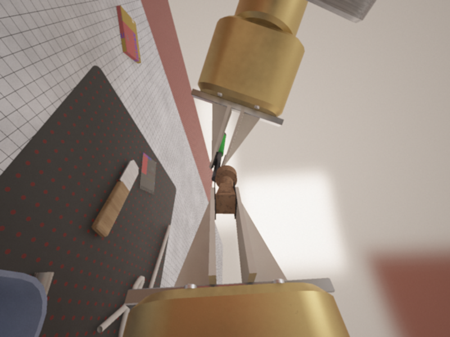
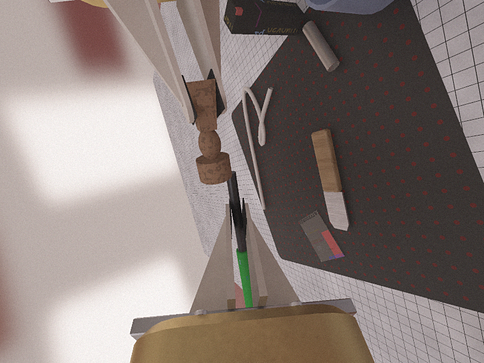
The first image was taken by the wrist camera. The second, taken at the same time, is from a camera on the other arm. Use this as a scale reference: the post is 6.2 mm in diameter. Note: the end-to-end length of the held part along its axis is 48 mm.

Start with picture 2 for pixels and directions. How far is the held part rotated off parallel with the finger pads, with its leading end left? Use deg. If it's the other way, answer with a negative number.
4.7
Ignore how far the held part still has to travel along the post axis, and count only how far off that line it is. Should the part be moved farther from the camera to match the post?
Yes
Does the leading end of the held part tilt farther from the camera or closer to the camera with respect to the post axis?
farther
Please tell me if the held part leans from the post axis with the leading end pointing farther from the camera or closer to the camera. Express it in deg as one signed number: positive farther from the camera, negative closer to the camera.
6.3
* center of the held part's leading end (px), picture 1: [226, 174]
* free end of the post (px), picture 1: [214, 179]
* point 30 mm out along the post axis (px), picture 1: [211, 199]
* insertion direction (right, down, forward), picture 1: [0.05, -0.46, 0.89]
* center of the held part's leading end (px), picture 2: [216, 177]
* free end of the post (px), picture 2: [230, 172]
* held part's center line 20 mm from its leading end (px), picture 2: [209, 142]
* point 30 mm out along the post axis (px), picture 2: [222, 120]
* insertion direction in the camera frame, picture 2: [0.13, 0.93, 0.34]
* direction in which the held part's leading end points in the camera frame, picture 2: [0.12, 0.89, 0.44]
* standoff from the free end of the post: 0.1 cm
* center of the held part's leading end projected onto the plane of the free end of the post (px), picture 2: [216, 179]
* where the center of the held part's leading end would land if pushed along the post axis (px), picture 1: [226, 174]
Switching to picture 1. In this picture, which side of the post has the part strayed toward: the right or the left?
It has strayed toward the right.
